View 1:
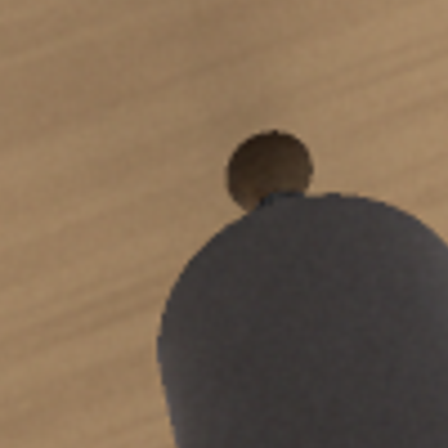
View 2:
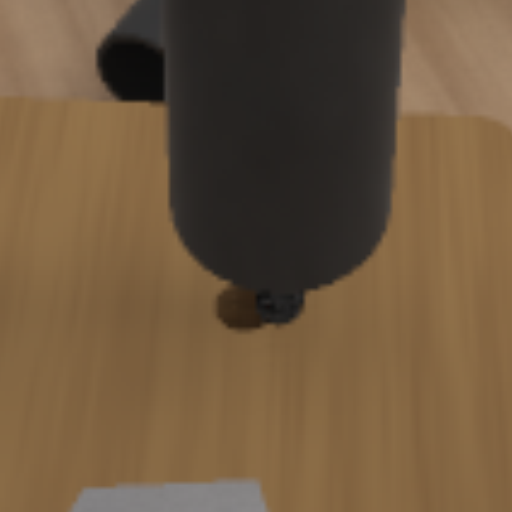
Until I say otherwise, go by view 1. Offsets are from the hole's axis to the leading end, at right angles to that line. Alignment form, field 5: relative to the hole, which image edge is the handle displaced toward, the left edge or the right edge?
Right edge

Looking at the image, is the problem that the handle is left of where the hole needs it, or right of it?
It's right of it.

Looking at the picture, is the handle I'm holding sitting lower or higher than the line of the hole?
lower

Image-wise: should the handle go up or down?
Up

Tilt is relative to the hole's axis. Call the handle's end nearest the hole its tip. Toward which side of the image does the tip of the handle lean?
Right

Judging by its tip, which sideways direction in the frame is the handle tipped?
Right

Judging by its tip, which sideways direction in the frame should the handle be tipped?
Left
